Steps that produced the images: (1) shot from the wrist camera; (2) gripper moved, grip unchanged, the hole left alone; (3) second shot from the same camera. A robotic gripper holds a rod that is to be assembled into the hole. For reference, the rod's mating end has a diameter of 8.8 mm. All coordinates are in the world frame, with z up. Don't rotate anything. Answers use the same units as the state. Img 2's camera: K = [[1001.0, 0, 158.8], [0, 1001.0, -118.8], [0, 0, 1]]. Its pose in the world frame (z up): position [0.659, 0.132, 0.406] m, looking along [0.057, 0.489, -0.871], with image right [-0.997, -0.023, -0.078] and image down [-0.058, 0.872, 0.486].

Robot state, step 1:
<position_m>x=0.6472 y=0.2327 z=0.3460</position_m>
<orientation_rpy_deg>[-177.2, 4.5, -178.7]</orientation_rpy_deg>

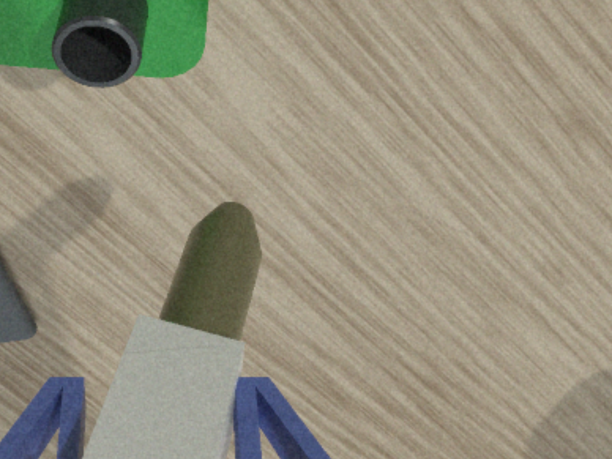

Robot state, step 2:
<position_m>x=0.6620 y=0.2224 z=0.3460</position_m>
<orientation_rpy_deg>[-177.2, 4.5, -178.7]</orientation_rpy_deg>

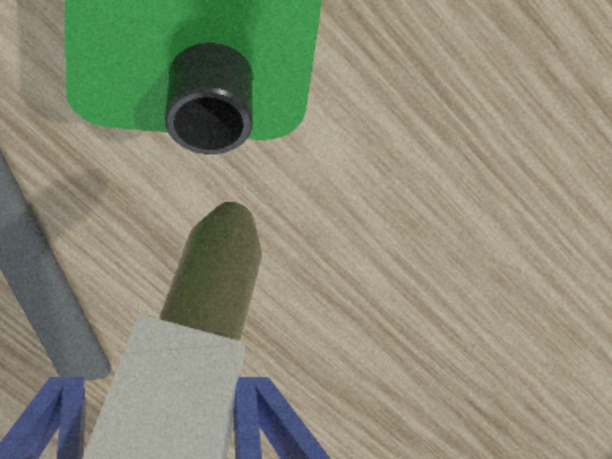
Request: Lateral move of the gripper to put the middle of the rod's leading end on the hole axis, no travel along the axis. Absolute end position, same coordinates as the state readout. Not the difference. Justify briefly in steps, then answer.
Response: Now at x=0.6620 y=0.2224 z=0.3460
Move by x=0.0037 y=-0.0026 z=0.0000
x: 0.6620 + 0.0037 = 0.6657
y: 0.2224 - 0.0026 = 0.2198
z: 0.3460 + 0.0000 = 0.3460
Final answer: x=0.6657 y=0.2198 z=0.3460
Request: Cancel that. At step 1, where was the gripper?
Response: x=0.6472 y=0.2327 z=0.3460
